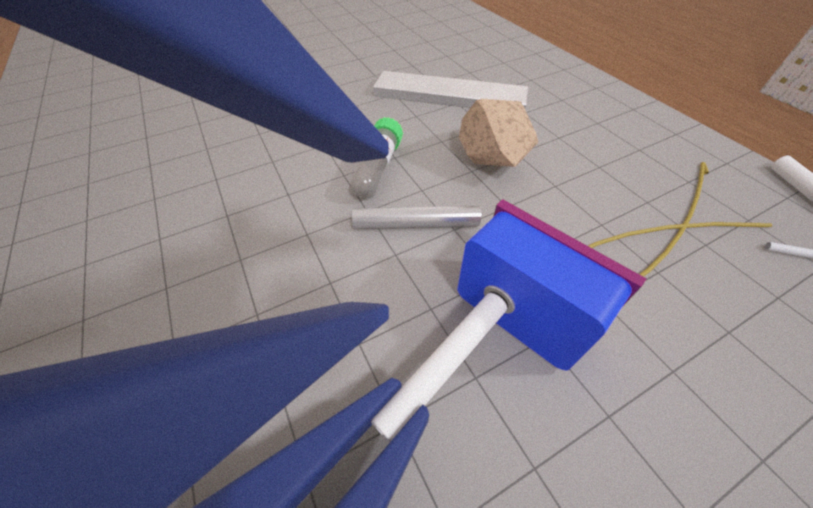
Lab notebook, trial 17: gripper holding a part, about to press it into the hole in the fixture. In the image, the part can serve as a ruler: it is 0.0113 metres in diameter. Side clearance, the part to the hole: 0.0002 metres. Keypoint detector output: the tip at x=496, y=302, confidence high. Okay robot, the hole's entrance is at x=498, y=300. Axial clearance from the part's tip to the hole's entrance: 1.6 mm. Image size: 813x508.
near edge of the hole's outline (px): x=502, y=295
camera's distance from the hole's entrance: 17.4 cm
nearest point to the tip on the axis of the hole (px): x=496, y=302
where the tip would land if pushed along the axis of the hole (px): x=498, y=300
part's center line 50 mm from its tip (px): x=426, y=381
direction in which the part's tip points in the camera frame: [0.68, -0.59, 0.43]
